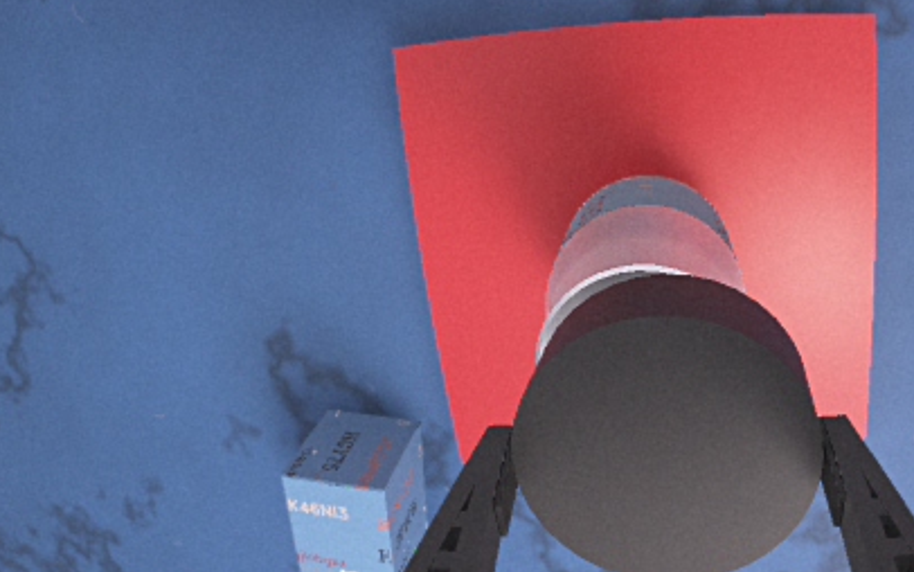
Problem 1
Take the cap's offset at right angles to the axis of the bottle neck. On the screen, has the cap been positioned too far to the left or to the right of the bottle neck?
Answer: It has been positioned too far to the right.
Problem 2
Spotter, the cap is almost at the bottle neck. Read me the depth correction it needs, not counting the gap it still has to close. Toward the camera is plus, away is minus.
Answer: -2 mm
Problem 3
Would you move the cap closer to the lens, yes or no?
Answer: No
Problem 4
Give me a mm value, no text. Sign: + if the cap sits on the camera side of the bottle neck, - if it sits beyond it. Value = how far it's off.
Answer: 2
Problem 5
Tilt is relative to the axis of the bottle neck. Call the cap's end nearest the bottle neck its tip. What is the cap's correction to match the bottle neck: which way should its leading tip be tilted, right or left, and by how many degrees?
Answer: Left, 4 degrees
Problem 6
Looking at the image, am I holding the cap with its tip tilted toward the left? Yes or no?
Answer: No
